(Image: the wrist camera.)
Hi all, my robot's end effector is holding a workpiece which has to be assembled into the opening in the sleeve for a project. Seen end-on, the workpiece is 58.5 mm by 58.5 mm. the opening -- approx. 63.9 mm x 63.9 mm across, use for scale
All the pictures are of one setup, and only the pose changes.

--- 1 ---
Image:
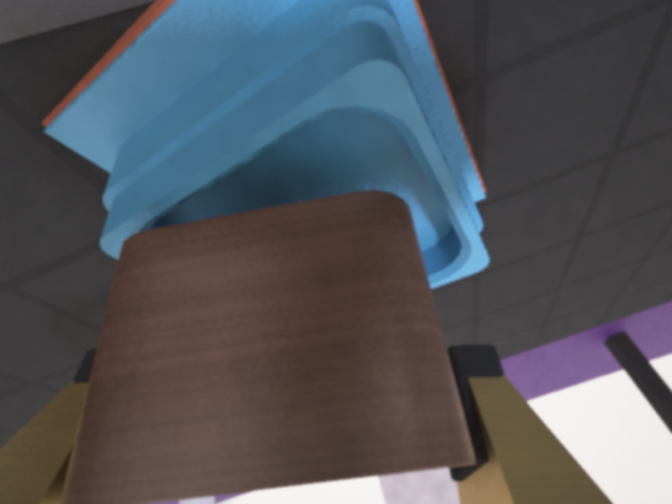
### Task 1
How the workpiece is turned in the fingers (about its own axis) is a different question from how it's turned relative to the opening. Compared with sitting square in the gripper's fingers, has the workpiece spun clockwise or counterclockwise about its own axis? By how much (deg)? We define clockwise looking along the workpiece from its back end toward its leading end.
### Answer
counterclockwise, 9.3°
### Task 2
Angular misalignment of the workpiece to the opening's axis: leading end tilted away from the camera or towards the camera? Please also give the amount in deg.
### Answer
towards, 2.6°
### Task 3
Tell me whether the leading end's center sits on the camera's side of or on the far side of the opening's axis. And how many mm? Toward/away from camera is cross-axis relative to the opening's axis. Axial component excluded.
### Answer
far side, 2 mm
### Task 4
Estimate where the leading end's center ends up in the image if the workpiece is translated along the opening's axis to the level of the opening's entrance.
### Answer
[291, 263]

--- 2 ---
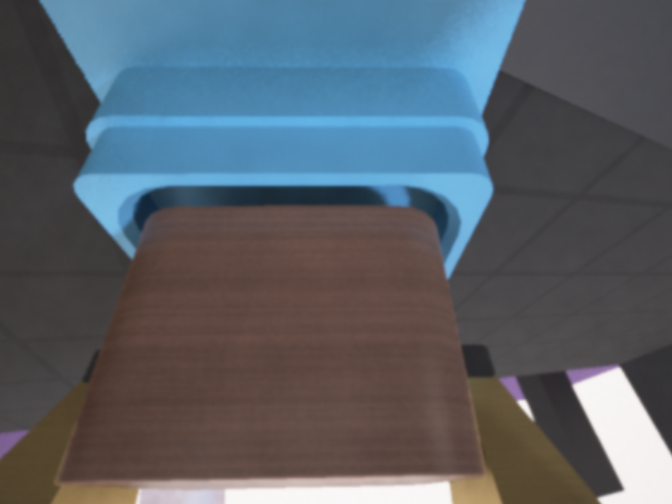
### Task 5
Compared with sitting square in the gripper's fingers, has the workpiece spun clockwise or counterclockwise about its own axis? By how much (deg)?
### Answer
0.0°
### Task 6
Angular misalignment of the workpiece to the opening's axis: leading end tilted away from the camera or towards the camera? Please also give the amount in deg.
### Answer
0.0°
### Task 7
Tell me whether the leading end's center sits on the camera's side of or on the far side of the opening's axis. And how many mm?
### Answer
0 mm
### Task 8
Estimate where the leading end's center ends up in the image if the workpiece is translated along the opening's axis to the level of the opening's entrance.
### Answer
[301, 284]

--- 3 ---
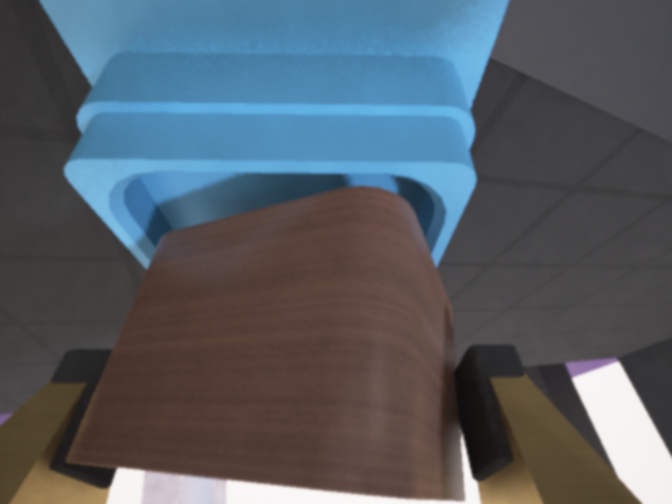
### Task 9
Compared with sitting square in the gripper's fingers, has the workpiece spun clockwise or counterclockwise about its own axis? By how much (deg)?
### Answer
counterclockwise, 24.7°
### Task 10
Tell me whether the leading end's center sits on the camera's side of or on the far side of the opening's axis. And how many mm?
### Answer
camera's side, 1 mm
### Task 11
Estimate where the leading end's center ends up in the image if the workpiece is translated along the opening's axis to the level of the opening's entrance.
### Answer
[318, 271]

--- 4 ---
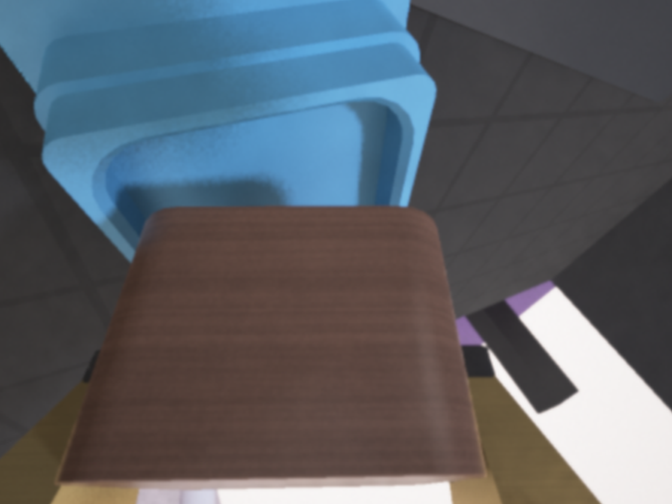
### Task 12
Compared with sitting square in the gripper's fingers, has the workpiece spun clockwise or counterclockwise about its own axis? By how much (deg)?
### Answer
0.0°
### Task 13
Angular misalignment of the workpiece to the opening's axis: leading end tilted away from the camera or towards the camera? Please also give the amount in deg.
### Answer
away, 1.8°
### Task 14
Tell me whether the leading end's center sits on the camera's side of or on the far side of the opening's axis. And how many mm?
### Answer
far side, 4 mm
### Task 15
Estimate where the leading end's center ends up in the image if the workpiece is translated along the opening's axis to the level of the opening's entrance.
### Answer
[287, 239]

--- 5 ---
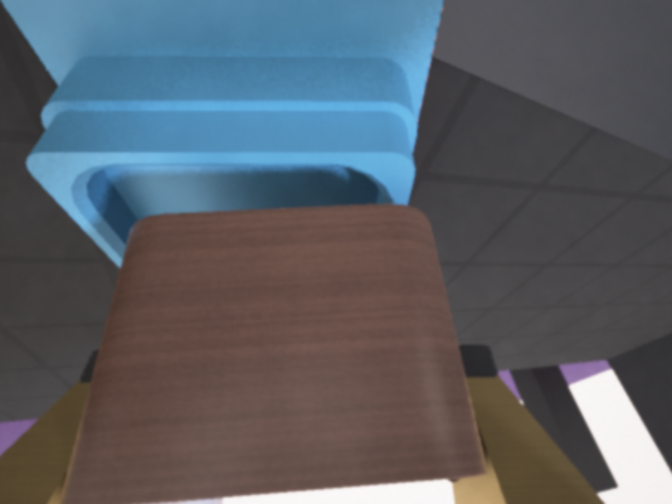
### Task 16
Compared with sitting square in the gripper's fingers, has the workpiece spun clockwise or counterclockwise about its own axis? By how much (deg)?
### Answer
clockwise, 0.1°
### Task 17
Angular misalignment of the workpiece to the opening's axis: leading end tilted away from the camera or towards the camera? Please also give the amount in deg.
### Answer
towards, 2.7°
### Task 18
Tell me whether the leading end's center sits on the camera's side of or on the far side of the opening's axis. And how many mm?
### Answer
camera's side, 5 mm
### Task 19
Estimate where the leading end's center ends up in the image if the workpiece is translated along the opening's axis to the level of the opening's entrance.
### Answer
[295, 257]

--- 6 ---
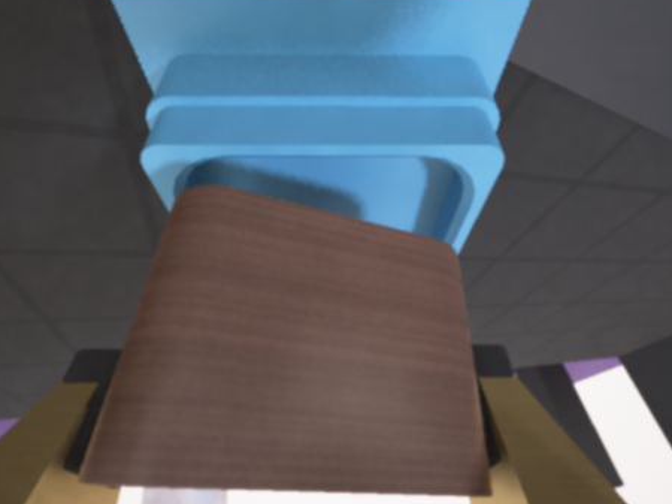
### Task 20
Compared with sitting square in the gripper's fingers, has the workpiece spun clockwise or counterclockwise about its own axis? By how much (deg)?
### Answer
clockwise, 18.3°
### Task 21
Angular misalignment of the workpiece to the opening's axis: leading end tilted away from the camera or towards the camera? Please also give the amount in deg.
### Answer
towards, 2.6°
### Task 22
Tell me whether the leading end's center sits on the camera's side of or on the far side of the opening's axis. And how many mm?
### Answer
camera's side, 4 mm
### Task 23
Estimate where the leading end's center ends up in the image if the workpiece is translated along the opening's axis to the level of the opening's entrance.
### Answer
[305, 245]

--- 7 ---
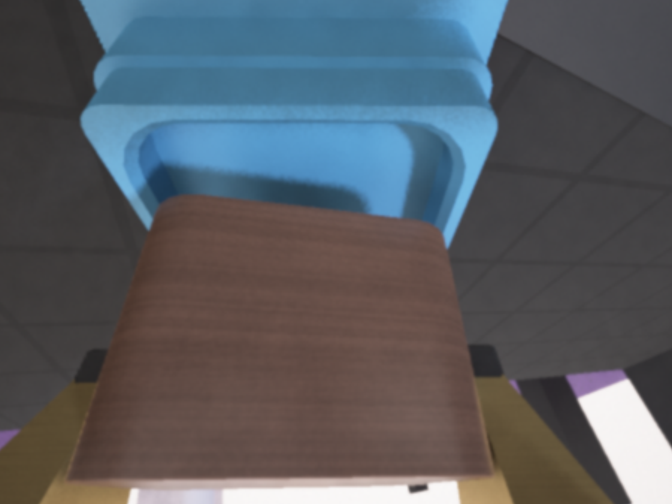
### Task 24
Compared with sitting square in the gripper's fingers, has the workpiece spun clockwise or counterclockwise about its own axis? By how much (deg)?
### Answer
clockwise, 10.0°
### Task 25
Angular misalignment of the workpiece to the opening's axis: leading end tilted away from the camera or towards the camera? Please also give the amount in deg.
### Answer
towards, 2.1°
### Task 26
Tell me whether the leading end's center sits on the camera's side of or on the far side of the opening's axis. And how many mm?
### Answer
far side, 6 mm
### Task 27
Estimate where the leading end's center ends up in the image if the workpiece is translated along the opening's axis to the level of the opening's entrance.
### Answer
[300, 258]

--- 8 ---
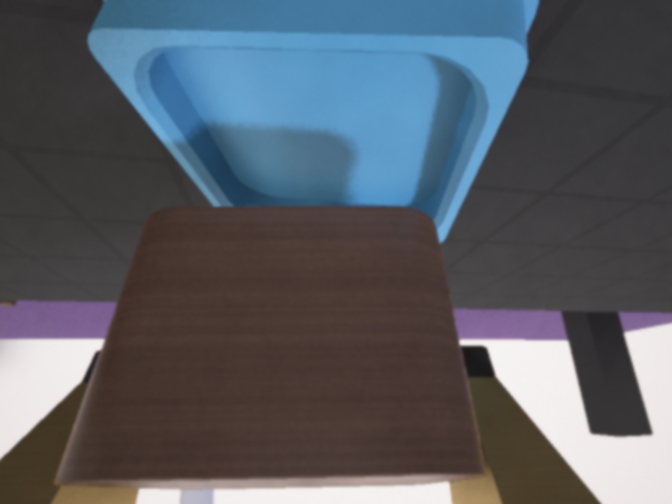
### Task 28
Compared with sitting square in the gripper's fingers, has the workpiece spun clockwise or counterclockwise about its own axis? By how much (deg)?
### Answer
0.0°
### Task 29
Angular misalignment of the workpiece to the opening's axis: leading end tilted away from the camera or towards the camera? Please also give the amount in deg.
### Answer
away, 14.2°
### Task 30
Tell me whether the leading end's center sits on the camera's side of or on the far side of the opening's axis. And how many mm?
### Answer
far side, 10 mm
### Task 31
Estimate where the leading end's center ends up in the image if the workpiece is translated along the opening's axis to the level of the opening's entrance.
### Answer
[316, 195]
